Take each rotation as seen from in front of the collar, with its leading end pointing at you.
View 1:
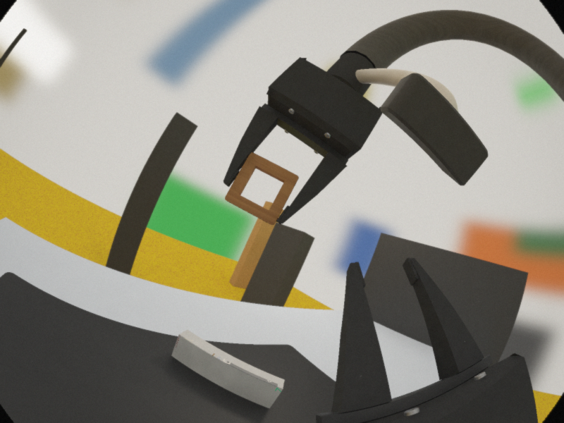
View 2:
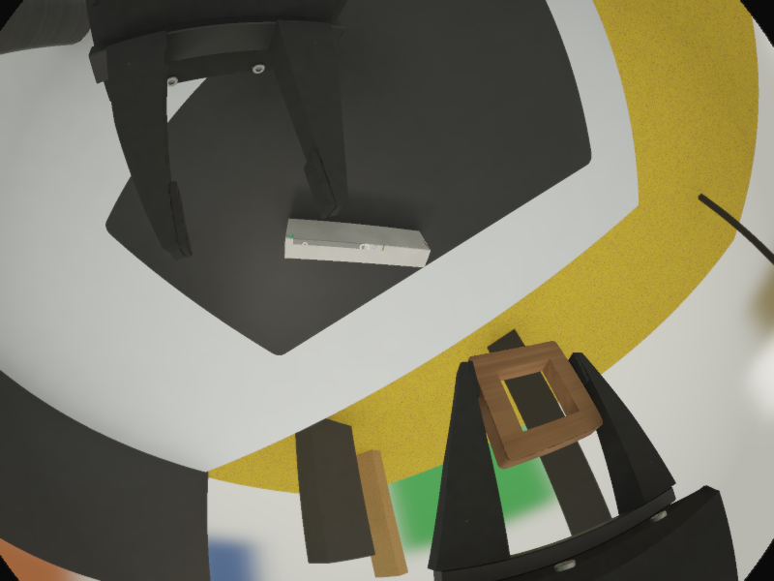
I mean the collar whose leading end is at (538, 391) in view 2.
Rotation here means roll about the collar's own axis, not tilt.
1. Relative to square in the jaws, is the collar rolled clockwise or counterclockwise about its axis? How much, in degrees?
Counterclockwise, 8°
